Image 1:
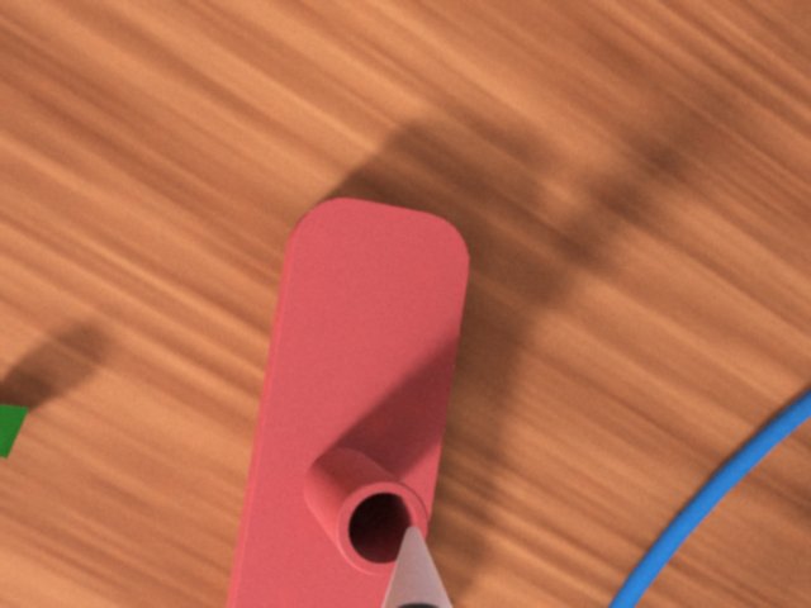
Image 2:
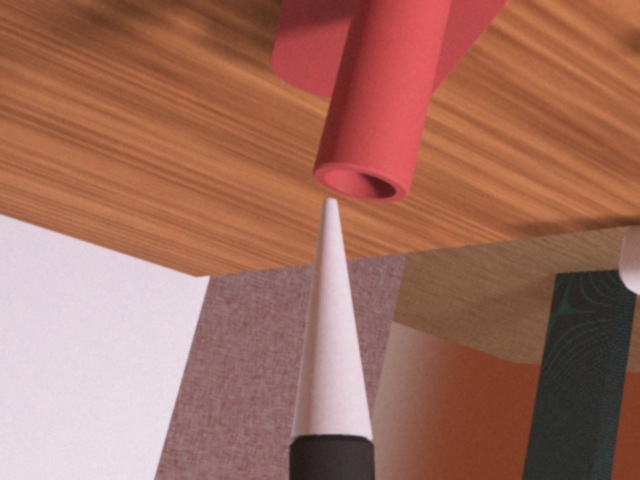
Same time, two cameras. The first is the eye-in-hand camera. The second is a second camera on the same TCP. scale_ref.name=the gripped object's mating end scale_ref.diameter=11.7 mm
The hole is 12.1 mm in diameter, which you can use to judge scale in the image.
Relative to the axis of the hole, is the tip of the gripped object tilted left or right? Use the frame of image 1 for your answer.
Right

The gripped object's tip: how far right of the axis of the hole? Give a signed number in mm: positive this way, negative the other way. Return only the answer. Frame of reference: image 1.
4.2

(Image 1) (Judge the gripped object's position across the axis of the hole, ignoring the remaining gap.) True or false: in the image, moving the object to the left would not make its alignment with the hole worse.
True

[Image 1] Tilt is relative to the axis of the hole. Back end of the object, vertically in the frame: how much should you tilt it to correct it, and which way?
9°, up
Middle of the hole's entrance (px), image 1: (383, 528)
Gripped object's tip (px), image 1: (413, 533)
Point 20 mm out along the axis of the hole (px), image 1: (412, 557)
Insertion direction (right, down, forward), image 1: [-0.23, 0.01, 0.97]
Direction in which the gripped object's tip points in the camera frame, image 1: [0.00, -0.14, 0.99]
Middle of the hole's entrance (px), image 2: (360, 185)
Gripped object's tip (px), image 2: (329, 201)
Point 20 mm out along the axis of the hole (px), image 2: (332, 302)
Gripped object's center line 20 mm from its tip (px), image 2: (330, 320)
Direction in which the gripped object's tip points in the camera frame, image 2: [0.00, -0.93, 0.37]
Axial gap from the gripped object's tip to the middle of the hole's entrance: 4.0 mm
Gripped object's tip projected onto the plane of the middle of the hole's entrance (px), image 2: (335, 179)
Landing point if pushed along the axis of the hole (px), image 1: (407, 527)

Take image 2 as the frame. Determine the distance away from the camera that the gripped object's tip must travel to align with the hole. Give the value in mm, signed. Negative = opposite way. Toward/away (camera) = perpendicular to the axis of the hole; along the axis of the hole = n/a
0.1
